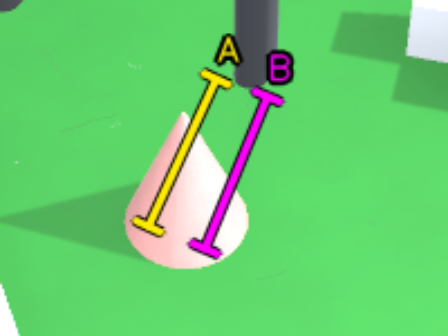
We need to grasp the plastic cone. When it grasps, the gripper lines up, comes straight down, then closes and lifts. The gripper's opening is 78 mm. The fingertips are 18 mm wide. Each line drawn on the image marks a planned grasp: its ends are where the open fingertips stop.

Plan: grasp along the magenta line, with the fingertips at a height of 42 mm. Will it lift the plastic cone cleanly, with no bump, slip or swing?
No.
